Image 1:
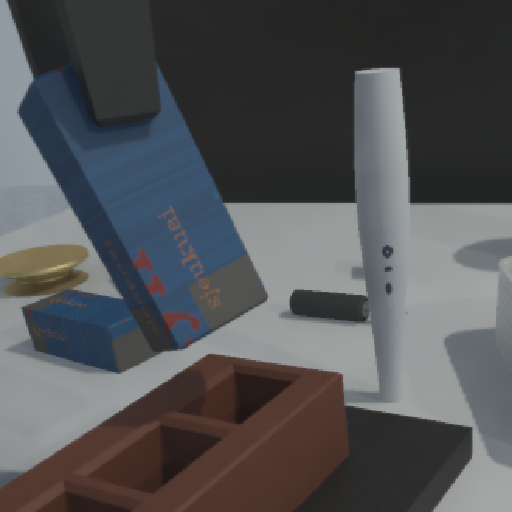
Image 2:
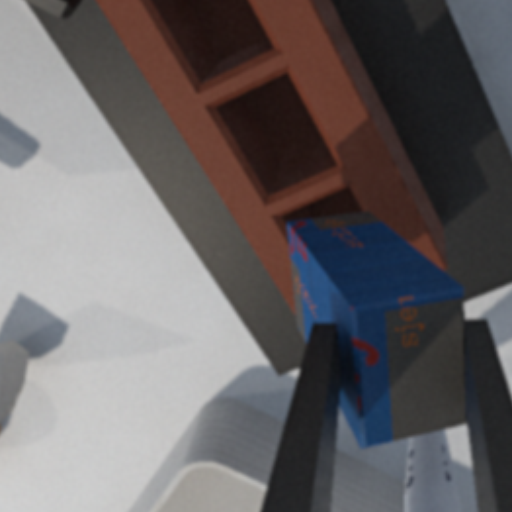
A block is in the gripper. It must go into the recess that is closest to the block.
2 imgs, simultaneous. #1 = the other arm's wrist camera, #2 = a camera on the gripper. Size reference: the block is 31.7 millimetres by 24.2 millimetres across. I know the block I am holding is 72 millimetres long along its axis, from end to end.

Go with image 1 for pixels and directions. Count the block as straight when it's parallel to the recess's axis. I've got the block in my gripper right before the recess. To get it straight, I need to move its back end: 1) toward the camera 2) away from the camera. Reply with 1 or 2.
1
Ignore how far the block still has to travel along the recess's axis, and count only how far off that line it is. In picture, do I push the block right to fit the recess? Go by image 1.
Yes
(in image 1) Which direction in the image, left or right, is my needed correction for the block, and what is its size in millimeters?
Right, 4.0 mm
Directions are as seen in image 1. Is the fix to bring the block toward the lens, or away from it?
Away from the lens, 1.7 mm.
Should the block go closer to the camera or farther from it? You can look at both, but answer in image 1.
Farther
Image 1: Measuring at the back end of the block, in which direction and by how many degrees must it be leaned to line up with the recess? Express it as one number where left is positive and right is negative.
-18°
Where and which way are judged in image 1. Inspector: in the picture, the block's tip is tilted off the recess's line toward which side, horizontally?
Right
